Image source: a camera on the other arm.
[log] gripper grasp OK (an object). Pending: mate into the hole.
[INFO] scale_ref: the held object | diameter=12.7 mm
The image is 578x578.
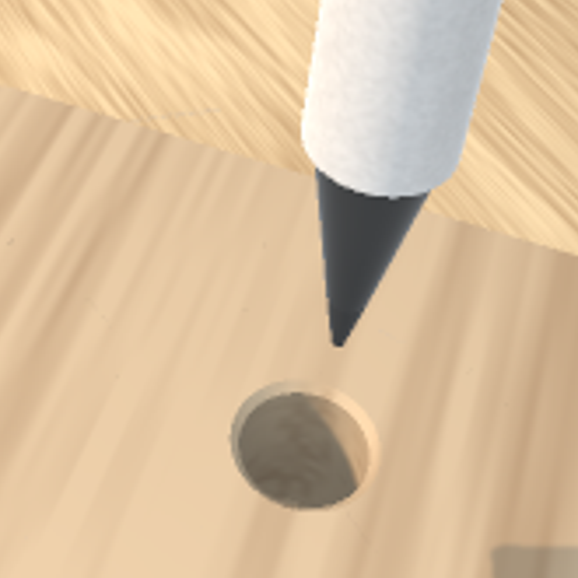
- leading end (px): (338, 341)
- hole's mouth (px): (305, 443)
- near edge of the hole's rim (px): (292, 500)
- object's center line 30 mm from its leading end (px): (389, 99)
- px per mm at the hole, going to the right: 10.1
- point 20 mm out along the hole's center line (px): (331, 320)
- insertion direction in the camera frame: [-0.05, 0.75, 0.66]
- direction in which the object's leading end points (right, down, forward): [-0.04, 0.76, 0.65]
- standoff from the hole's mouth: 18.3 mm
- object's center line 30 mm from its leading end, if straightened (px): (390, 104)
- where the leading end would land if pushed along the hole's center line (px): (313, 452)
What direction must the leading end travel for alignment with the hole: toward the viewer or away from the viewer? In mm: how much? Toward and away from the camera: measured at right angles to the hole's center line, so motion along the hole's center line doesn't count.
away, 0.8 mm
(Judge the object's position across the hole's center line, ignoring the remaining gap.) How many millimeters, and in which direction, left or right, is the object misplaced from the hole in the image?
1.0 mm, right
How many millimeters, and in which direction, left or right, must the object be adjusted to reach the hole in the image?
1.0 mm, left
